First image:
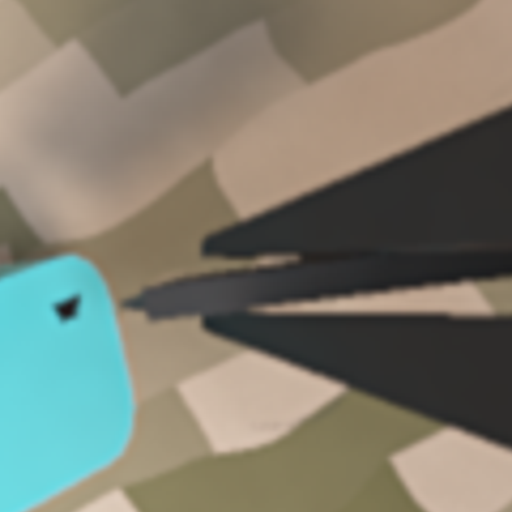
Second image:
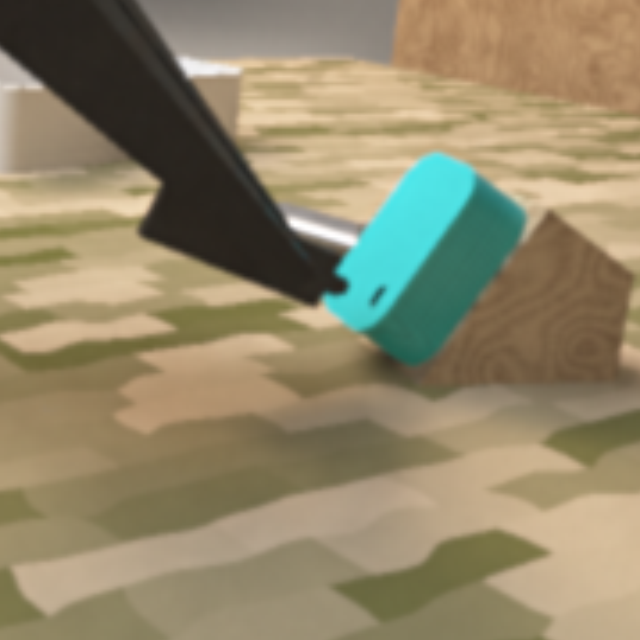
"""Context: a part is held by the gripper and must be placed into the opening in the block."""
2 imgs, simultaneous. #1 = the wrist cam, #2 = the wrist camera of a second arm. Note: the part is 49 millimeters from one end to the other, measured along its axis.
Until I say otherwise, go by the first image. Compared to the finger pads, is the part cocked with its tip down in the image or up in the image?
Down
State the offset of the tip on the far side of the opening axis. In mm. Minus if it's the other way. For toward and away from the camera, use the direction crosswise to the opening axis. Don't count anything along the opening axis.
2.5
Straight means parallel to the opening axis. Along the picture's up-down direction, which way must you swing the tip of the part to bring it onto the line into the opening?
Upward
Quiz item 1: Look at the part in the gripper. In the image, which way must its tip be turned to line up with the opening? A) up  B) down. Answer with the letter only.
A
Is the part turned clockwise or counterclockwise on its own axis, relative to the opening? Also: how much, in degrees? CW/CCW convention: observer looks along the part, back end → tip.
Can't tell exactly from this view: somewhere between 28° clockwise and 8° counterclockwise. I'd look again from closer, or from another side.
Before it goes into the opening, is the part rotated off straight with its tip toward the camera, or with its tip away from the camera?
It's rotated with its tip toward the camera.
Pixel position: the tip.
[123, 304]
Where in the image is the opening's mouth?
[68, 309]
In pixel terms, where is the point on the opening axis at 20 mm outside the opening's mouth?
[210, 296]
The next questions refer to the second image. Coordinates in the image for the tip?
[347, 289]
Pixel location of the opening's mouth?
[377, 295]
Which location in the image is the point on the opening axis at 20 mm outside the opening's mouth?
[309, 248]
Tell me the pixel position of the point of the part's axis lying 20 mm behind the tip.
[270, 256]
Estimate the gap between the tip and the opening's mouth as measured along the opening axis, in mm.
6.6
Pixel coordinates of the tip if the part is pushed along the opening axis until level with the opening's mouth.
[369, 304]
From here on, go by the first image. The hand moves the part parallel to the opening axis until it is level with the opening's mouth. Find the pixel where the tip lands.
[80, 308]
